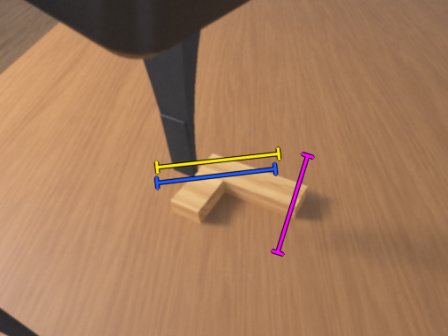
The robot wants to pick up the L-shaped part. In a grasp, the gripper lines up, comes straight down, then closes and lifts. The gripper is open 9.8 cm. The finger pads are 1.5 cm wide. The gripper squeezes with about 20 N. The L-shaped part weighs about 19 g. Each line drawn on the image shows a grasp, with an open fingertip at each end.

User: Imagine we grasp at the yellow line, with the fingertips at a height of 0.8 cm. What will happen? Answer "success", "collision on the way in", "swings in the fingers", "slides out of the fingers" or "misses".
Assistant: slides out of the fingers
